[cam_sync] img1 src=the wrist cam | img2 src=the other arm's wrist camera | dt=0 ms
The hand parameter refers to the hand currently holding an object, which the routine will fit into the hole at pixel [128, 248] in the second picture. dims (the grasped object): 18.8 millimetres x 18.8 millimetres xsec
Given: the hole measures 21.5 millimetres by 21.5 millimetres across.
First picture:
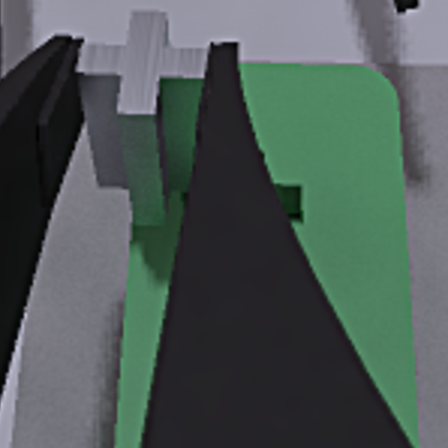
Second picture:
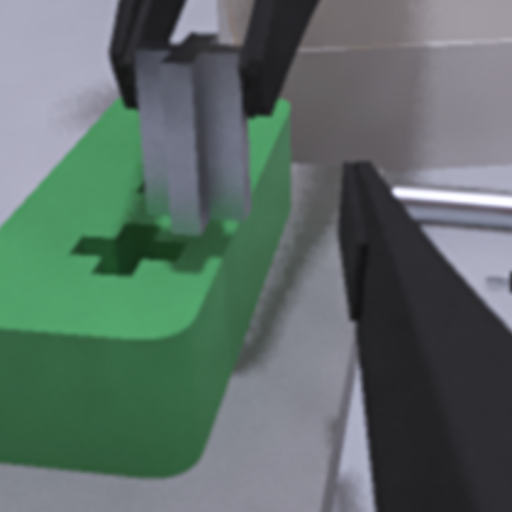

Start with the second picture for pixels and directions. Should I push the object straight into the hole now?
No. Shift the object 1.40 cm to the left and 0.39 cm further from the camera. Then slide it straight in.
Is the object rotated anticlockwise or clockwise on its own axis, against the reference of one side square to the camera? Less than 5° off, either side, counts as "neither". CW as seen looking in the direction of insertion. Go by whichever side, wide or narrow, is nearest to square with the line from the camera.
Clockwise
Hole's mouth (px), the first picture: (241, 202)
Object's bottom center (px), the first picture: (155, 176)
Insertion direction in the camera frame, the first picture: [-0.05, 0.59, 0.81]
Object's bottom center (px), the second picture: (199, 212)
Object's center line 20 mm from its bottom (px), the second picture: (194, 112)
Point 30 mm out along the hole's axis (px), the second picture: (115, 102)
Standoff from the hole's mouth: 0.86 cm
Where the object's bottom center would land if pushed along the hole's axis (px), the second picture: (201, 252)
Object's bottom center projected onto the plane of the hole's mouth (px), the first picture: (158, 202)
